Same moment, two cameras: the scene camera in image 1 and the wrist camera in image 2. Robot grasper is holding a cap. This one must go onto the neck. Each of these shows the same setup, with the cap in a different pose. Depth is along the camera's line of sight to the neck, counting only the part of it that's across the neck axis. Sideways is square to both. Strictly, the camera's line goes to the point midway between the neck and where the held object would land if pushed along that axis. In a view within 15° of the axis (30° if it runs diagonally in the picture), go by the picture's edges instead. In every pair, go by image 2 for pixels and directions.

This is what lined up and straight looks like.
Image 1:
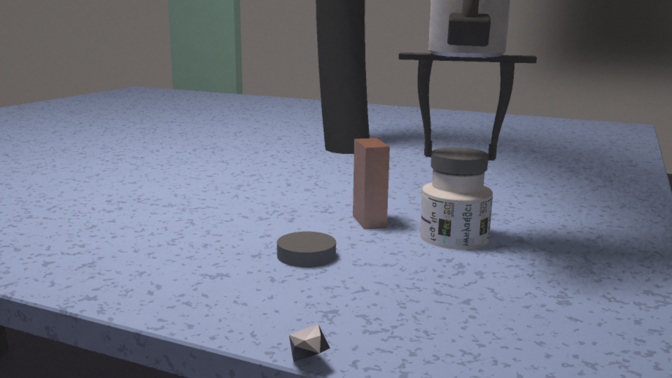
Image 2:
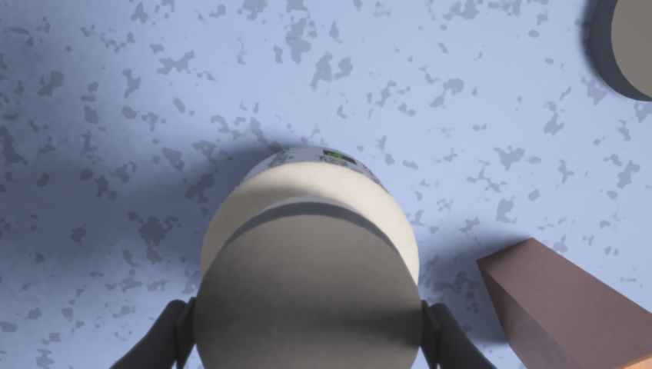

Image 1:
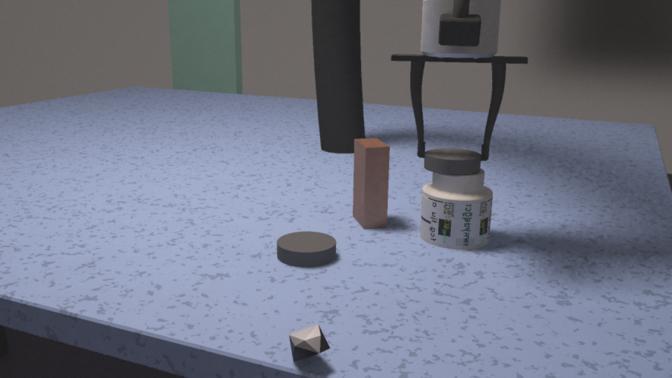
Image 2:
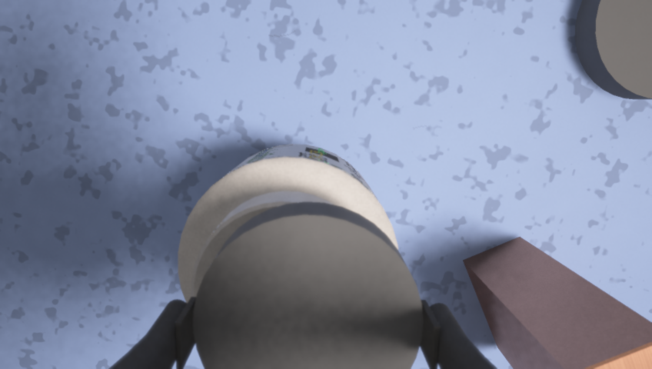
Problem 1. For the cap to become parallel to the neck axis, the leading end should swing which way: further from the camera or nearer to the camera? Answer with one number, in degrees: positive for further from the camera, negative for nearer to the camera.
1

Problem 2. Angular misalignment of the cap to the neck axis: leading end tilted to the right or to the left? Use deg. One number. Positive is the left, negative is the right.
0
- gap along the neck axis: 0.6 mm

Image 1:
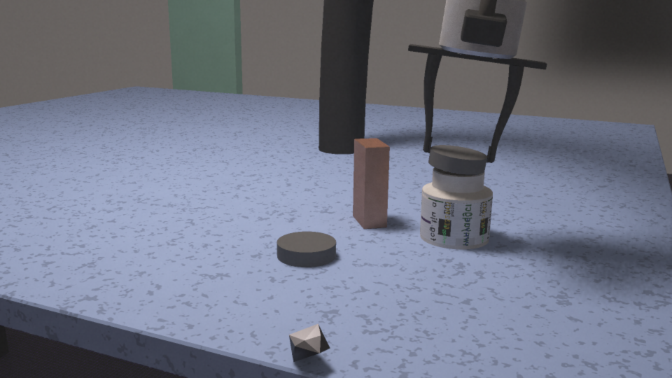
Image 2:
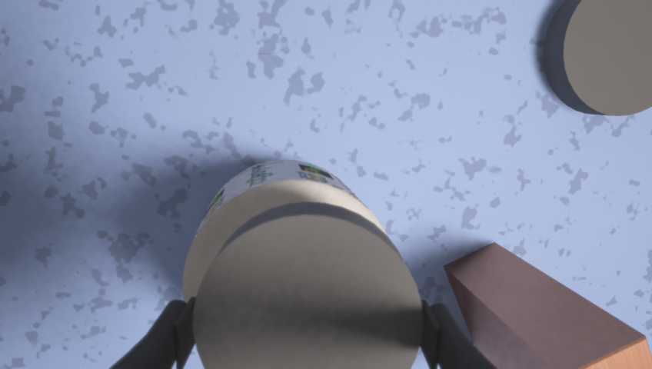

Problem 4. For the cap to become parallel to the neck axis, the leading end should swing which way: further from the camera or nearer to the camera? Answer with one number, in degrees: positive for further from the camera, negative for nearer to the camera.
-1

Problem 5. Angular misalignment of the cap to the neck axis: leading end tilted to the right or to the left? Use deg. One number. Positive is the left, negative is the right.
-6
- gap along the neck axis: 4.6 mm

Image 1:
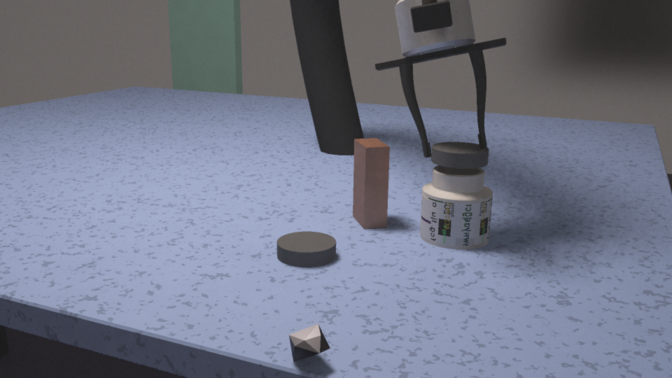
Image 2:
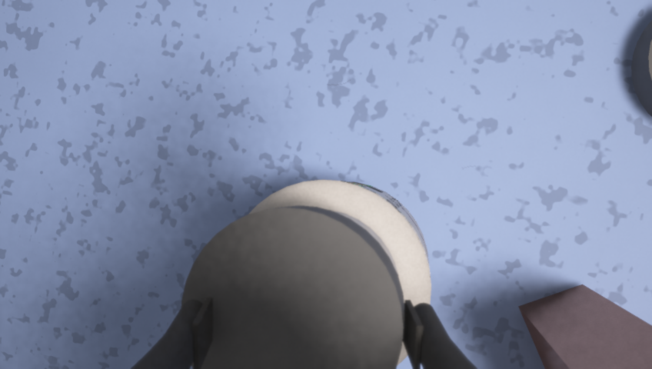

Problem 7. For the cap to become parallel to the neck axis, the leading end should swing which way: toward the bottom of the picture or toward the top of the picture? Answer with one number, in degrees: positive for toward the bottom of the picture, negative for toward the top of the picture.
0

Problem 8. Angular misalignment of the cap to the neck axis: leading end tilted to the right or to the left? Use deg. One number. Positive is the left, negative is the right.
0
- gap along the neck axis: 8.1 mm

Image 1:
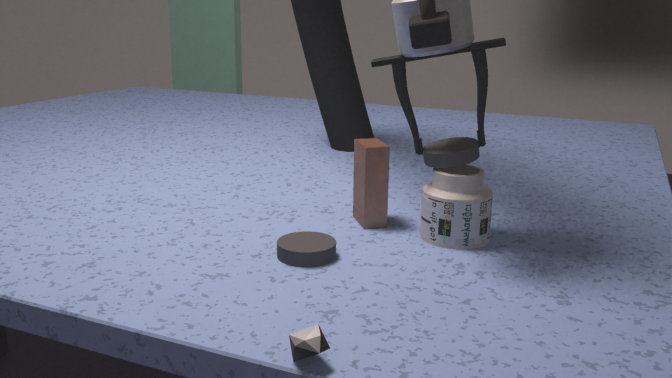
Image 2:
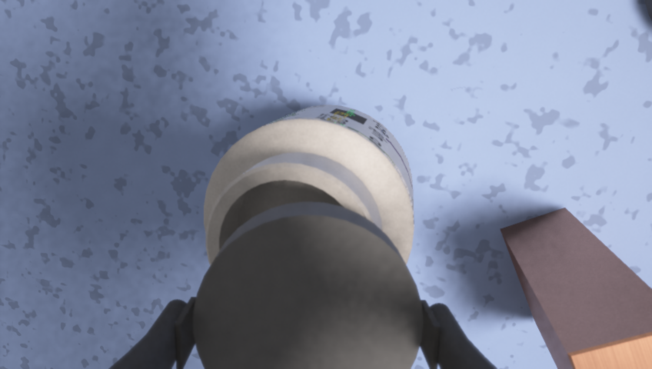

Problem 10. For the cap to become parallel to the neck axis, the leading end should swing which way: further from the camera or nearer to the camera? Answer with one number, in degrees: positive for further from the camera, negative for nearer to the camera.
-8

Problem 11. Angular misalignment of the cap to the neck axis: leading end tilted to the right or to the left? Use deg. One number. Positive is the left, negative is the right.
8
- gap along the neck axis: 8.2 mm
